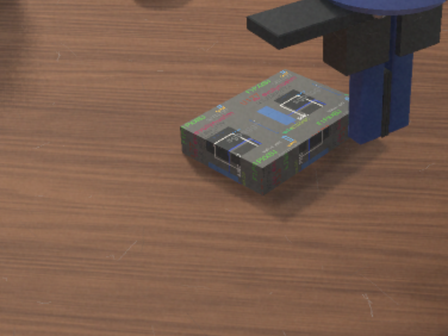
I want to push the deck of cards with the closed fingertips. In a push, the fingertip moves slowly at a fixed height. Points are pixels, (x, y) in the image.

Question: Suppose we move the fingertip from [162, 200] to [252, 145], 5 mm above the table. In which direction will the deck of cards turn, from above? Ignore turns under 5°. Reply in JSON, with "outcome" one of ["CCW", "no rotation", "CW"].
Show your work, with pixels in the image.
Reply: In the image, it goes mostly right.
The center of mass is at [275, 127]. Projected to the push's height, it's at [275, 132].
The push's line passes through the center of mass.
Pushing right, through the center of mass, slides it with almost no turn.
Answer: {"outcome": "no rotation"}
